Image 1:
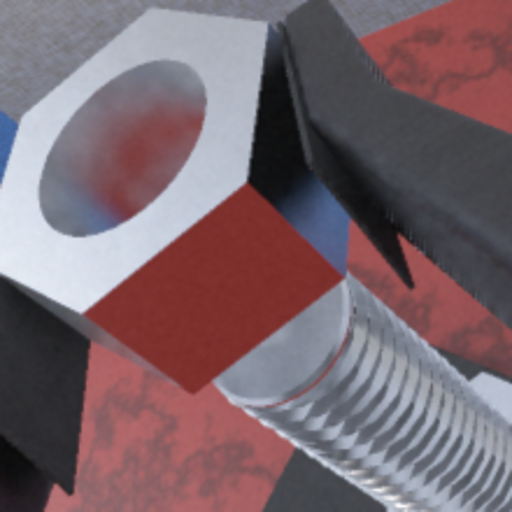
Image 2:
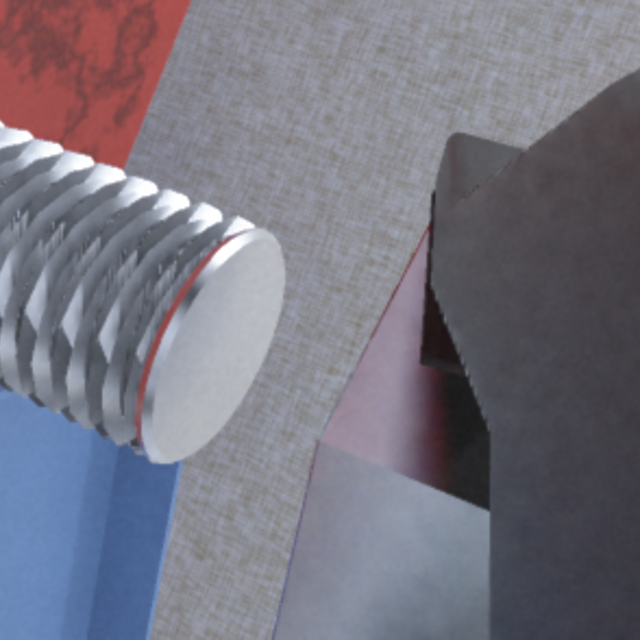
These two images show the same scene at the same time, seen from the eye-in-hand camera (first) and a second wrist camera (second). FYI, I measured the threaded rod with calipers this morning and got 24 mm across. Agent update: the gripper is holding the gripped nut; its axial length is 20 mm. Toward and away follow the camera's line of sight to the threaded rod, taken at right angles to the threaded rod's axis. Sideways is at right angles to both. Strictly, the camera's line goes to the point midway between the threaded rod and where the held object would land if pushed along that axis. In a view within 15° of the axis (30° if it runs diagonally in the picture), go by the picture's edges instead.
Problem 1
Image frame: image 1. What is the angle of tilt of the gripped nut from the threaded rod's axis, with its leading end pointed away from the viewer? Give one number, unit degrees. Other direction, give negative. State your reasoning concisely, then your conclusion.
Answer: If it were straight, the gripped nut would be seen about 46° from end-on
It's seen about 49° from end-on
Its rear end leans 49 - 46 = 3° away from the viewer, so its leading end points toward the viewer
Answer: -3
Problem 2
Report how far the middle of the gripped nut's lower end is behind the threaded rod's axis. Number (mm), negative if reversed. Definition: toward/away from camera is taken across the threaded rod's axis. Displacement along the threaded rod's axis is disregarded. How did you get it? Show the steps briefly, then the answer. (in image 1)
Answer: Image 1: leading end at (219, 234), threaded rod at (271, 321)
Image 2: leading end at (378, 426), threaded rod at (224, 347)
Let g be the gap along the axis, d the offset away from image 1's camera, and s the offset downward in image 1
s ≈ -4.5 mm
In image 1 it looks 11.8 mm out along the axis: 0.66 g + 0.75 d + 0.02 s = 11.8
In image 2 it looks 16.2 mm out along the axis: 0.92 g + 0.23 d - 0.31 s = 16.2
Solving: g = 15.6 mm, d = 2.2 mm
Answer: 2.2
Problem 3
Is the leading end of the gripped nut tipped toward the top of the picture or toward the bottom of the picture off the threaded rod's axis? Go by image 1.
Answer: down
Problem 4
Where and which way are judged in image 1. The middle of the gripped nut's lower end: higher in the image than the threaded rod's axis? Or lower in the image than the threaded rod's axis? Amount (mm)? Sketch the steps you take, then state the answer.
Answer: Leading end at (219, 234), threaded rod at (271, 321)
Gap along the axis ≈ 15.4 mm
Pushed straight on, it lands at (282, 287)
Its miss has a component of 33.6 px toward the top of the picture
Scale that way ≈ 7.46 px/mm
Offset = 33.6 / 7.46 = 4.5 mm
Answer: 4.5 mm higher
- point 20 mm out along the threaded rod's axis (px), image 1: (185, 254)
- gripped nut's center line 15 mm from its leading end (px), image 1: (147, 170)
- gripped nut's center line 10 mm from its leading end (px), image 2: (478, 467)
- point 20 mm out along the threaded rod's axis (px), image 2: (416, 433)
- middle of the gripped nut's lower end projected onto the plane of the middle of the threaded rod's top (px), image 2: (238, 363)
